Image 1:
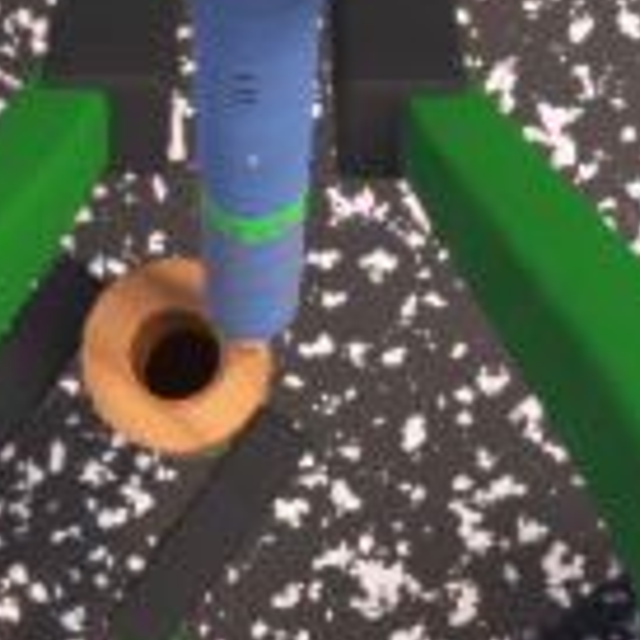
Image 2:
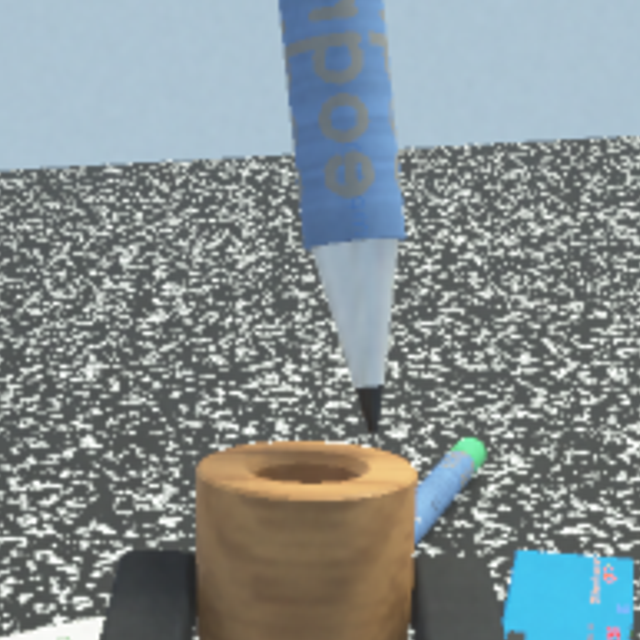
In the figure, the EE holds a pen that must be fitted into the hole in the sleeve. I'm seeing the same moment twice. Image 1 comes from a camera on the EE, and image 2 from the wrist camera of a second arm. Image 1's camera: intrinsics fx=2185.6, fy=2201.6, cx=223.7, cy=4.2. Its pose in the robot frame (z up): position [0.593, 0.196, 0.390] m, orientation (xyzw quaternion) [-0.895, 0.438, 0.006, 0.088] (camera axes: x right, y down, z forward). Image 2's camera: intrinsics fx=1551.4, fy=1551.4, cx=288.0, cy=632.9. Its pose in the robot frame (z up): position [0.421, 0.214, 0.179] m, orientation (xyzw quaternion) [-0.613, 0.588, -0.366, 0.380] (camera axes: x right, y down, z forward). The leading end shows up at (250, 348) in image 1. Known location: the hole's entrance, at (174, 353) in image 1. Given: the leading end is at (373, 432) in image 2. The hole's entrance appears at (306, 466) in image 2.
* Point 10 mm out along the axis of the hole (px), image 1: (170, 348)
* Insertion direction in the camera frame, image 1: [0.02, 0.22, 0.98]
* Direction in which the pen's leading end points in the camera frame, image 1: [0.01, 0.44, 0.90]
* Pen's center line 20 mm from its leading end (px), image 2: (354, 241)
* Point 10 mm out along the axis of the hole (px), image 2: (308, 371)
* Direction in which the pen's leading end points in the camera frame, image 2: [0.11, 0.98, 0.16]
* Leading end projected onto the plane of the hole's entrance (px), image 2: (372, 454)
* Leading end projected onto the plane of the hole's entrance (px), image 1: (250, 350)
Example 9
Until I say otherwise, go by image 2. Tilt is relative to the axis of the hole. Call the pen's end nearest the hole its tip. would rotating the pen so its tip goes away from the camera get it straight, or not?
yes
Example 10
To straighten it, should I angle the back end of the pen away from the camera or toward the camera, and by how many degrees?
Toward the camera, 11 degrees
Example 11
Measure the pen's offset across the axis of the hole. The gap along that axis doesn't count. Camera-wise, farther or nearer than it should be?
Farther
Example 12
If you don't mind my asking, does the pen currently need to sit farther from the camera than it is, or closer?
closer
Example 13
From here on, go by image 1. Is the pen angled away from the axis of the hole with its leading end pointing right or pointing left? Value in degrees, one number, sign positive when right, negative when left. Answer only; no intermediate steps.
-1
